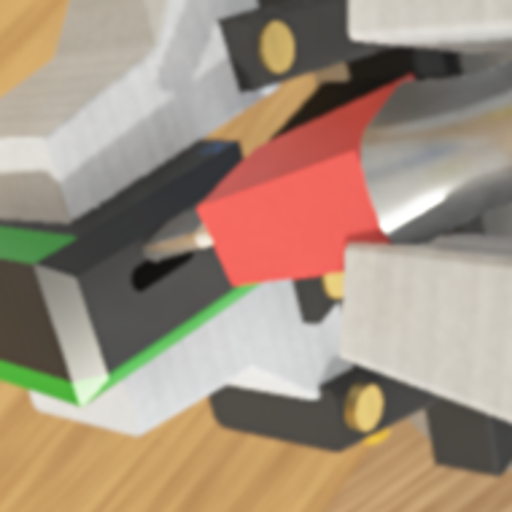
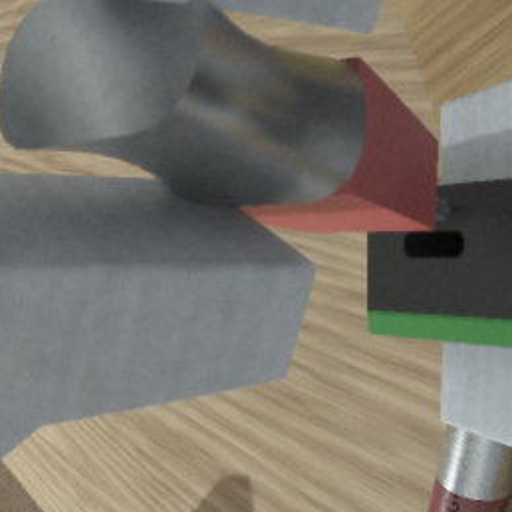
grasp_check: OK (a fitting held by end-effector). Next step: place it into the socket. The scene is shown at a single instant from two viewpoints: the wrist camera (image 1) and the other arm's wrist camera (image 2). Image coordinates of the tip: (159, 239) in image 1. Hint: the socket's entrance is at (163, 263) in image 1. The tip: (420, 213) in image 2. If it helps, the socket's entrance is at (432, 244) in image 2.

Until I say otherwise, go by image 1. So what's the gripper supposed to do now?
Swing the fitting's back end 19° toward the bottom of the picture and 11° toward the viewer, pivoting on its tip. Shift the fitting 2 mm toward the bottom of the picture and 2 mm away from the viewer. Then push it straight in.
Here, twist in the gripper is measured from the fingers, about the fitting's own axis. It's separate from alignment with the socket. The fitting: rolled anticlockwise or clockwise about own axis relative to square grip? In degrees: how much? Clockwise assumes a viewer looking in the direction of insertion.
24° anticlockwise
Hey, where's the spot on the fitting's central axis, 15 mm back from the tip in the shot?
(323, 190)
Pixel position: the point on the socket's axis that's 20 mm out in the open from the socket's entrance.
(355, 291)
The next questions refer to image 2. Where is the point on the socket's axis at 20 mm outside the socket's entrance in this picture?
(223, 241)
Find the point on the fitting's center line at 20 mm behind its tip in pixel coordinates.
(277, 143)
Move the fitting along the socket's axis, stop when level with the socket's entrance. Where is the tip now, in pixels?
(429, 213)
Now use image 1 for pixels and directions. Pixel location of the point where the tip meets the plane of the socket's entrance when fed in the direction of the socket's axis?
(151, 238)
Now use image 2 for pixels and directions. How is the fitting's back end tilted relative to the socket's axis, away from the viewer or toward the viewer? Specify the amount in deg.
18° toward
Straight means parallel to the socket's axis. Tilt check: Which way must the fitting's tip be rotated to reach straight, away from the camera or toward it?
The tip must be rotated 18° toward the camera.
